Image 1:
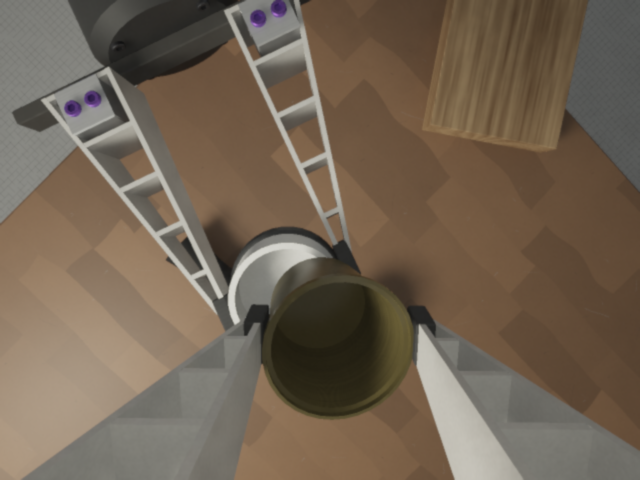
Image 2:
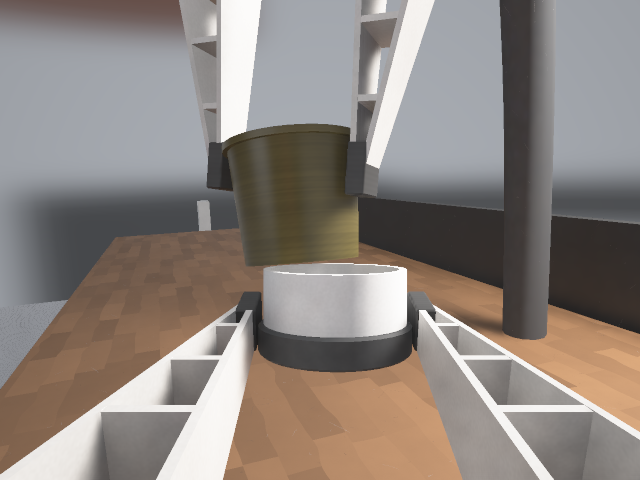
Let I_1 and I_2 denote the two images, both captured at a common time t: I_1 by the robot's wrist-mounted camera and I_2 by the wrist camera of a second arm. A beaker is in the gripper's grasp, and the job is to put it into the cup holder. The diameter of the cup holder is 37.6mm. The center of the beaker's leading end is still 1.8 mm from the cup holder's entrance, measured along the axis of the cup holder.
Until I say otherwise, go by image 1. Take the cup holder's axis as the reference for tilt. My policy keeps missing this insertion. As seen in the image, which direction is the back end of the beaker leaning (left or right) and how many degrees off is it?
Right, 5 degrees
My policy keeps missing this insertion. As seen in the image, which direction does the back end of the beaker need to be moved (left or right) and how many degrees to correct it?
Left, 5 degrees
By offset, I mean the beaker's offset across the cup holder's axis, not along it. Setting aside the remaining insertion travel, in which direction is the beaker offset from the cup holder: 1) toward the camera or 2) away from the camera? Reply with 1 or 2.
2
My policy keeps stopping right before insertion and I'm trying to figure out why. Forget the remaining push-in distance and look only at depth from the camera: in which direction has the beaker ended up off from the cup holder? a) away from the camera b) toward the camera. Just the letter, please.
a
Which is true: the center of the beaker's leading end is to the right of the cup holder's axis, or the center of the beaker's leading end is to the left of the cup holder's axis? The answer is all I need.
right
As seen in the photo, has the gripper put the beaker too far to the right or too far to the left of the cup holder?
It has put it too far to the right.
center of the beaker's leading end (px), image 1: (319, 304)
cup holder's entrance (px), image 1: (287, 300)
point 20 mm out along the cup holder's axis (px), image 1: (287, 322)
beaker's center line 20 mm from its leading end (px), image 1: (329, 326)
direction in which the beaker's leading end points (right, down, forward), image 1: [-0.16, -0.21, 0.96]
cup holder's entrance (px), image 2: (334, 268)
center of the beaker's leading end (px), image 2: (302, 261)
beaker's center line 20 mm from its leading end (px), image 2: (297, 196)
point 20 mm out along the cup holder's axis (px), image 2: (334, 200)
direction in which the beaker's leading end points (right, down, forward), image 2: [0.09, 1.00, -0.02]
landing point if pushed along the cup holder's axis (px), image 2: (302, 266)
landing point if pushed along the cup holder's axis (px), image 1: (319, 302)
